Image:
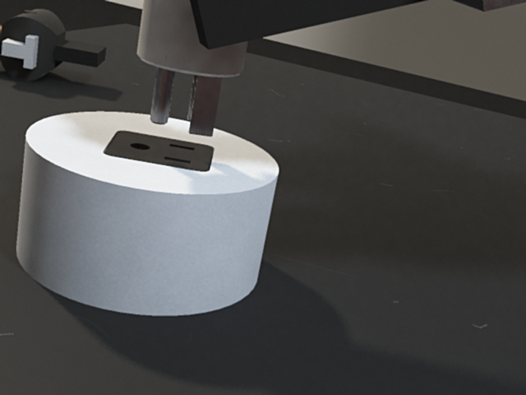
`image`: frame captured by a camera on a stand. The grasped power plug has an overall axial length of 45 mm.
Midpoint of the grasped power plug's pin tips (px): (180, 125)
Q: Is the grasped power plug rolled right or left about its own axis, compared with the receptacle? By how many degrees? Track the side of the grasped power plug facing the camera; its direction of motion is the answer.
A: 7 degrees right
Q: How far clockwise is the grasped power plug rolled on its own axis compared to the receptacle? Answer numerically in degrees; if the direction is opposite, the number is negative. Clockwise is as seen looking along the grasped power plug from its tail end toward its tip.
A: -7
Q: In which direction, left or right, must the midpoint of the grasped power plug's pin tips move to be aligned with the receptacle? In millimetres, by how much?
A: 4.2 mm left
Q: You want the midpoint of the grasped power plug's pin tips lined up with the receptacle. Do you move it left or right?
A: Left
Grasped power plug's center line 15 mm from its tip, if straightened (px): (188, 70)
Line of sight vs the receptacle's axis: 73 degrees
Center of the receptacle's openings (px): (161, 150)
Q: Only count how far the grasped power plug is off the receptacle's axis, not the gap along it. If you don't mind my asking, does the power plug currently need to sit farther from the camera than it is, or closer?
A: farther
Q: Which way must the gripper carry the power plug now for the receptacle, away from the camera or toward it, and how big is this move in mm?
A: Away from the camera, 3.7 mm.
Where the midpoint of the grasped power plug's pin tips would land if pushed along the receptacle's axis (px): (175, 156)
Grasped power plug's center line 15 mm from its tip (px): (188, 70)
